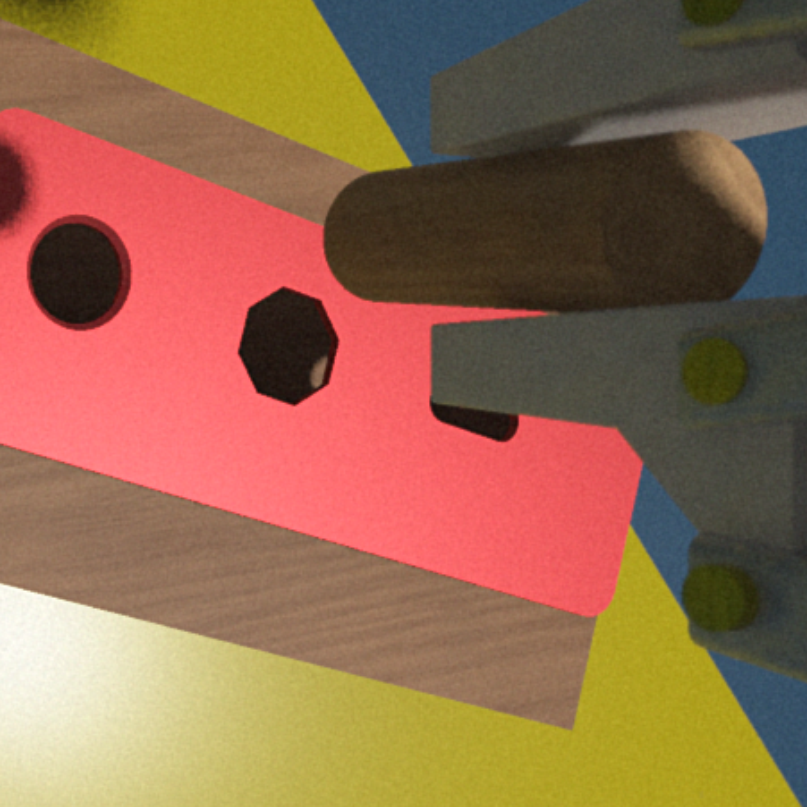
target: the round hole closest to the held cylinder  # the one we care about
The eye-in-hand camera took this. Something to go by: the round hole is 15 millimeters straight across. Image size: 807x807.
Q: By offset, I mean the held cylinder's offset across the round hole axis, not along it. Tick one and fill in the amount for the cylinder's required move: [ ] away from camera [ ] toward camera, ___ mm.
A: Toward camera, 9 mm

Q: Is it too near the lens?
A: No

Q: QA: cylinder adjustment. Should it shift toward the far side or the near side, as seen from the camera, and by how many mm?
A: Near side, 9 mm

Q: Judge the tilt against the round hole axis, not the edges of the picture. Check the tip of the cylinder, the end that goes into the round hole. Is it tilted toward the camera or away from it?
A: Away from it

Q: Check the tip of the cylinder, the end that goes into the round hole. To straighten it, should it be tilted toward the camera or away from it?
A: Toward the camera

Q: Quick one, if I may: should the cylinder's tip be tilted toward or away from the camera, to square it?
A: Toward

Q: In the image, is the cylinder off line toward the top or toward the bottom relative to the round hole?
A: Toward the bottom

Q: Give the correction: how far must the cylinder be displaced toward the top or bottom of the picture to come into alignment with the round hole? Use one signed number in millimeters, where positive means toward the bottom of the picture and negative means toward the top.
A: -3 mm

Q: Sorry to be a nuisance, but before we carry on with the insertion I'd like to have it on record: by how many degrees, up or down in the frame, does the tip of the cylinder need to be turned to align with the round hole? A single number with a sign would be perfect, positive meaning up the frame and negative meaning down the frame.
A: -4°

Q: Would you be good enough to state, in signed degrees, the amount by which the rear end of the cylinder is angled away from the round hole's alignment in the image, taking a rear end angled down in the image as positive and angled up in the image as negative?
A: +4°

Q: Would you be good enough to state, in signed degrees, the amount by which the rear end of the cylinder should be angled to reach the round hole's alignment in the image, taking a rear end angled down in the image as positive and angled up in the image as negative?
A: -4°
